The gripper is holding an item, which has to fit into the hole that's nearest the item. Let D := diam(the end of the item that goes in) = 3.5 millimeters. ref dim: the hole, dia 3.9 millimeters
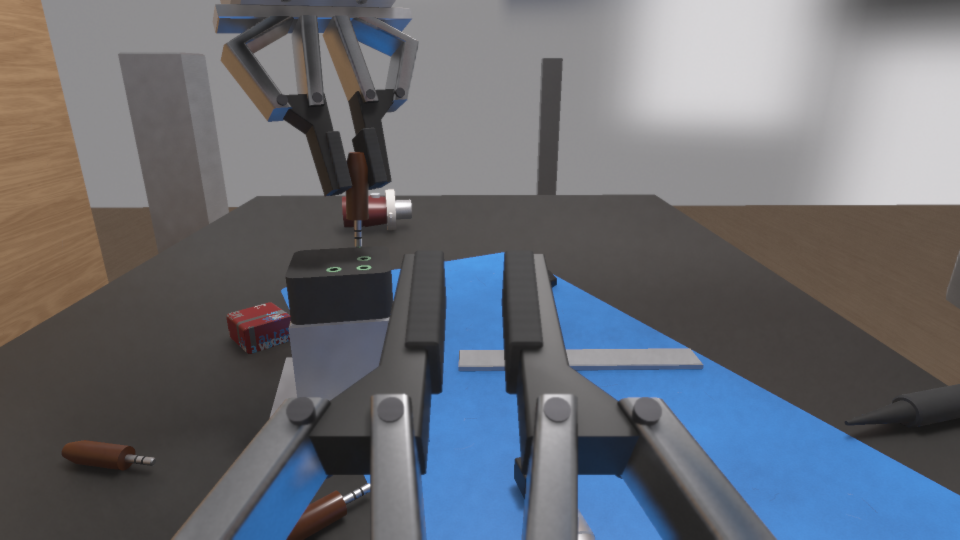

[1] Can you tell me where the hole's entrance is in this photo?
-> (364, 258)
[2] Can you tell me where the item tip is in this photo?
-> (358, 246)
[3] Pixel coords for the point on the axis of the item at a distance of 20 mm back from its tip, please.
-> (357, 205)
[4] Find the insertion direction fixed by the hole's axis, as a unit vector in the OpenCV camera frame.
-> [0.00, 0.94, 0.34]
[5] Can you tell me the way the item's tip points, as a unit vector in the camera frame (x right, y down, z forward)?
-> [-0.04, 0.96, 0.28]
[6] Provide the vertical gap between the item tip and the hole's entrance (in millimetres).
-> 5.9 mm
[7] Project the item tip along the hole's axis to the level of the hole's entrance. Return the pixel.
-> (359, 258)
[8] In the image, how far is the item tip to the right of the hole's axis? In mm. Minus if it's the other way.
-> -2.3
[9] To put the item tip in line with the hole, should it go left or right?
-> right
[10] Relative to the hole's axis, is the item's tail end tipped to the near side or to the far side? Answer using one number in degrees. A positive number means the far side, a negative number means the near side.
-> 2.8
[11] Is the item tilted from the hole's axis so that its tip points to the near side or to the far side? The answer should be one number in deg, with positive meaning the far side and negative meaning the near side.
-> -2.8
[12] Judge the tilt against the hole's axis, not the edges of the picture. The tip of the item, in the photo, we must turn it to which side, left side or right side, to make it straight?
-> right
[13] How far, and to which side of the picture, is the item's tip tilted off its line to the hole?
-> 2.8° to the left
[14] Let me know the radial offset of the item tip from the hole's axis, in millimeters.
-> 2.4 mm
